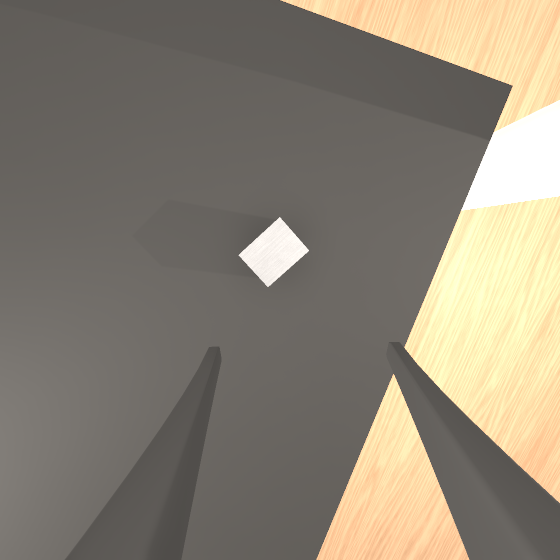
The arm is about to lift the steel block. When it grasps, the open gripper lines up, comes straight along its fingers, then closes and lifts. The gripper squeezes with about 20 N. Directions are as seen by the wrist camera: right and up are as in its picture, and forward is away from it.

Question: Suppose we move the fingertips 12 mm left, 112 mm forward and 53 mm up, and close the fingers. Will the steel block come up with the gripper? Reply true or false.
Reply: false

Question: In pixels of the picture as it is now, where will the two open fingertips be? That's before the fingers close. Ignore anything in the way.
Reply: (234, 261) and (324, 259)
